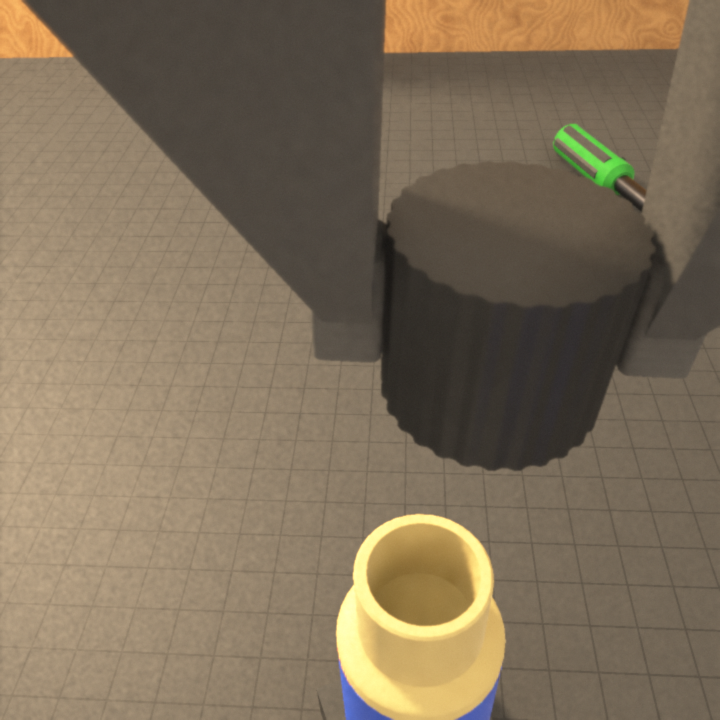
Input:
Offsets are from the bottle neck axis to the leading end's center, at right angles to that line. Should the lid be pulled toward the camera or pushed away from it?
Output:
pulled
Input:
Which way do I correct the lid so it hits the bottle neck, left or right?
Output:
left
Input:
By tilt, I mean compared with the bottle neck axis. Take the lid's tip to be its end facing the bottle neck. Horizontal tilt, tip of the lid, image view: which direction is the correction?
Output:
Right
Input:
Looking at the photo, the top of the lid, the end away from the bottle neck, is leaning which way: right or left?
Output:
right
